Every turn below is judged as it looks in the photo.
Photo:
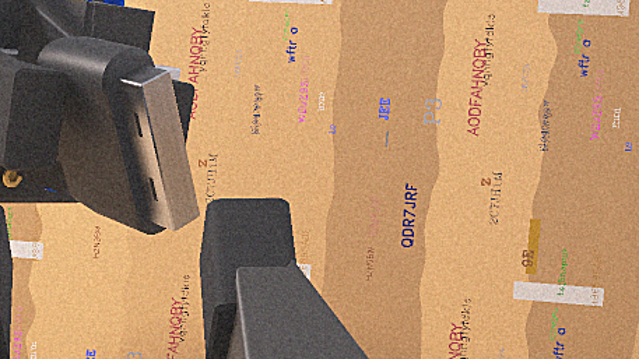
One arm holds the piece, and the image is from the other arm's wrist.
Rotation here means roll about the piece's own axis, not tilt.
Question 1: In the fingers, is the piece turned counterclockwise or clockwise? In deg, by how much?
counterclockwise, 27.0 degrees
